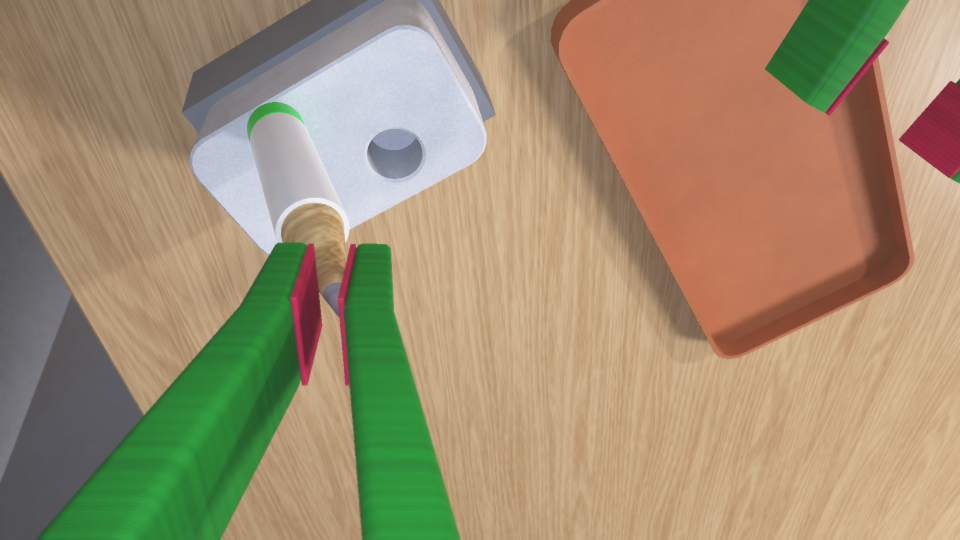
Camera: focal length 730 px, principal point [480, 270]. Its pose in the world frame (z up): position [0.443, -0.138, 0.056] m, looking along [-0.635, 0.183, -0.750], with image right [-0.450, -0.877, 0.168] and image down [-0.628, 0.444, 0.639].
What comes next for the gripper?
Swing the held part's rear end 13° to the left and 5° away from the viewer, pivoting on its leading end. Move the held part 36 mm to the right and 6 mm away from the viewer. Then push it straight in.
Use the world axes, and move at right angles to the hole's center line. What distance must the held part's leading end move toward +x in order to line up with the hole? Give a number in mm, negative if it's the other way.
-27
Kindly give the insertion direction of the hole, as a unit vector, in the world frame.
[-0.09, 0.00, -1.00]
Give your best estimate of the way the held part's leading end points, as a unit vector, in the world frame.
[-0.03, 0.23, -0.97]
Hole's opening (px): [395, 155]
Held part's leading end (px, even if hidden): [275, 128]
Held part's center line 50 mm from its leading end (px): [301, 200]
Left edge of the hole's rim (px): [367, 152]
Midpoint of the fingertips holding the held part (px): [336, 285]
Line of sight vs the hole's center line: 27°
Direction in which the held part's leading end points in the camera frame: [-0.35, -0.51, 0.79]
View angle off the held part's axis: 21°
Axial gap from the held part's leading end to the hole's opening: 2 mm
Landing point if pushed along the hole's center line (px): [276, 125]
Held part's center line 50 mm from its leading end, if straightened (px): [254, 214]
